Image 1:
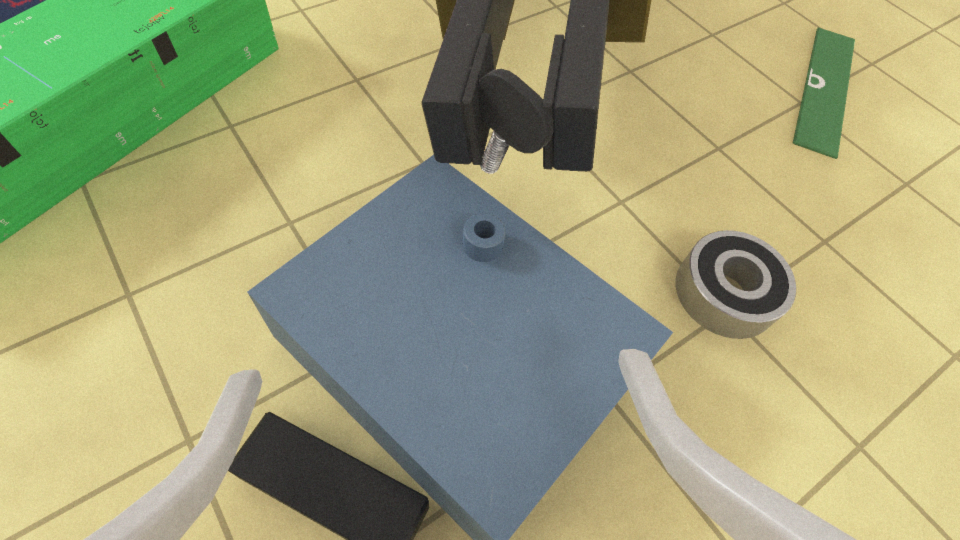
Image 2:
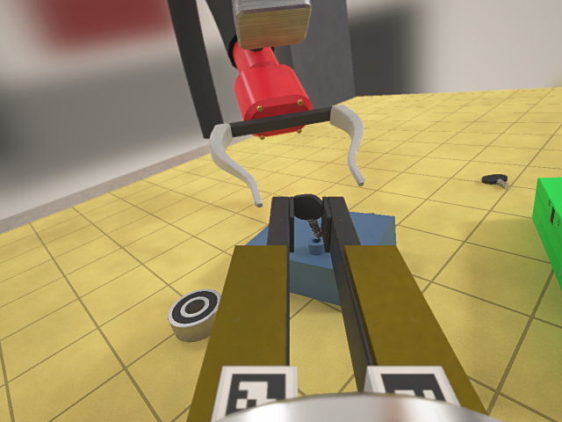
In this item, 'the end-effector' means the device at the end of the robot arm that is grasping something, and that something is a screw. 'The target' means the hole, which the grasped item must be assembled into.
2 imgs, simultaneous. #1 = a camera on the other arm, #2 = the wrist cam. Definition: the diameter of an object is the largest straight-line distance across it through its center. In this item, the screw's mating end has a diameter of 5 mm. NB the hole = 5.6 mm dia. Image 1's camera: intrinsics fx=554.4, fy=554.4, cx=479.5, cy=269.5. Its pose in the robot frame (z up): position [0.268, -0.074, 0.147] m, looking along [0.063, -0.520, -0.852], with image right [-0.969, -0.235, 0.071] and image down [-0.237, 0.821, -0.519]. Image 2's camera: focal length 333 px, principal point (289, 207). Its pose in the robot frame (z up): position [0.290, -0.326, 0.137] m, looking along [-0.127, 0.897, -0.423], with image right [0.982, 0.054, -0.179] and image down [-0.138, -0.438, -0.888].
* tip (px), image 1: (488, 166)
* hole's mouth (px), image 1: (484, 229)
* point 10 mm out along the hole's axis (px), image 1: (488, 205)
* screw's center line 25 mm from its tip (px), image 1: (522, 92)
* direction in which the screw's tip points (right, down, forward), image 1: [-0.27, 0.47, 0.84]
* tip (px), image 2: (318, 236)
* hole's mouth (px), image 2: (316, 240)
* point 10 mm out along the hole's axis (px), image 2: (314, 226)
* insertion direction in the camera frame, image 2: [0.18, 0.89, 0.42]
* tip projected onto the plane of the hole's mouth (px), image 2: (321, 251)
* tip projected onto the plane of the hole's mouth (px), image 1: (485, 191)

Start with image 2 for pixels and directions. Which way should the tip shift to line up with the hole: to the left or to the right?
left

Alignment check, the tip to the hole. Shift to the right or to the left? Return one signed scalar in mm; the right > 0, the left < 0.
-1.8

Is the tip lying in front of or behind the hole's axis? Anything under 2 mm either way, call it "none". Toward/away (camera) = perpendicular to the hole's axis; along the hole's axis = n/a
in front

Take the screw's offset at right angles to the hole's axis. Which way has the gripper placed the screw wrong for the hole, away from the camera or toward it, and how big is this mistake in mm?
Toward the camera, 12.1 mm.

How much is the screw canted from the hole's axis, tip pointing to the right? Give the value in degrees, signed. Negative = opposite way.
12

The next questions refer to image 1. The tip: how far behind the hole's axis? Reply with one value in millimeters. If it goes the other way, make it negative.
12.2
